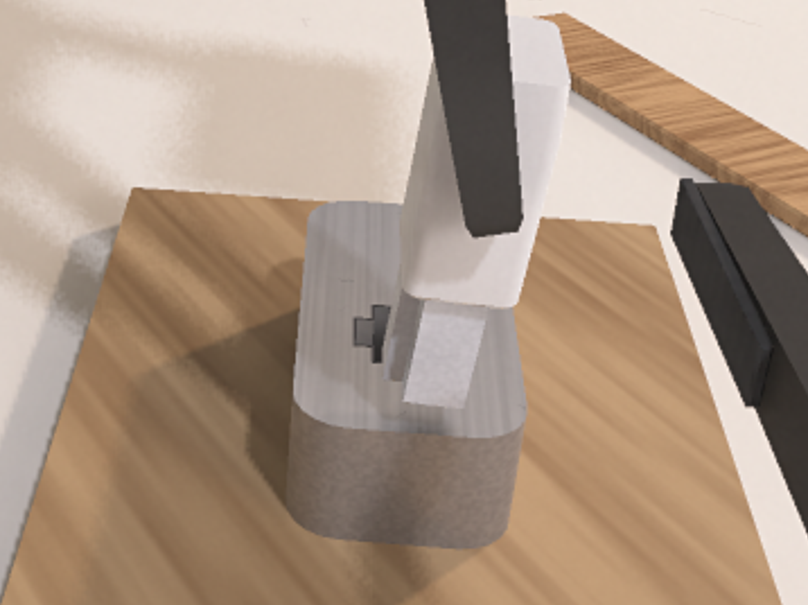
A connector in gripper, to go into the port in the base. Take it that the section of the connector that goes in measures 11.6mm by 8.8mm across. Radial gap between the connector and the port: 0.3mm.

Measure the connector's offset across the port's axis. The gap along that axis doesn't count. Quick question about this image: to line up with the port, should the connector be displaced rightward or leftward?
It should be displaced leftward.
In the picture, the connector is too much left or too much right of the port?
Too much right
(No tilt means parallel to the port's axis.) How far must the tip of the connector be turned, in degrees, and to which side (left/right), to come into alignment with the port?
5 degrees, right
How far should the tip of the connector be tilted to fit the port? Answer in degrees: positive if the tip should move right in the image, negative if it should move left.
+5°
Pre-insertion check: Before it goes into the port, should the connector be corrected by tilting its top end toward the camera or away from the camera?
Its top end should be tilted 5° away from the camera.
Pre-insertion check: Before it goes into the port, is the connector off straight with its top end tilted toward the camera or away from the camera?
Its top end is tilted 5° toward the camera.
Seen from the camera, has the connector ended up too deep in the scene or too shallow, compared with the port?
Too shallow
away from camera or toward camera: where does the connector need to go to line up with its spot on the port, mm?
away from camera, 15 mm
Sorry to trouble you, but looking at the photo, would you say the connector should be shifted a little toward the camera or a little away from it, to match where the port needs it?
away
